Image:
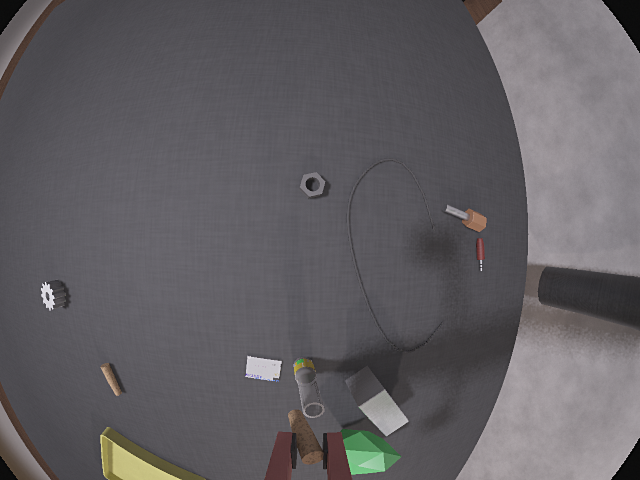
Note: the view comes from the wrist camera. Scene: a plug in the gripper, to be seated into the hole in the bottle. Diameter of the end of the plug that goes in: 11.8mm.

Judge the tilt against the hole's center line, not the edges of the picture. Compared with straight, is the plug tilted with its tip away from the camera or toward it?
It's tilted with its tip toward the camera.
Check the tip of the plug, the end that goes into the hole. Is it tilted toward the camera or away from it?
Toward the camera
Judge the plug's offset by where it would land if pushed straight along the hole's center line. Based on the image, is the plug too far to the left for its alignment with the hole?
Yes
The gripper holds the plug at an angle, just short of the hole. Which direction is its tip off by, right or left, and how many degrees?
Left, 9 degrees
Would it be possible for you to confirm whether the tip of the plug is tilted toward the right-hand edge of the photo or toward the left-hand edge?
It is tilted toward the left-hand edge.
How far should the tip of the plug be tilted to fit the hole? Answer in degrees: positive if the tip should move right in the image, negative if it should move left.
+9°
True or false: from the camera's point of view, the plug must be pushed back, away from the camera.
True
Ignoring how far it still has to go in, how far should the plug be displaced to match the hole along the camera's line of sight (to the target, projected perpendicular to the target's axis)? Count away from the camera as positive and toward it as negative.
+9 mm
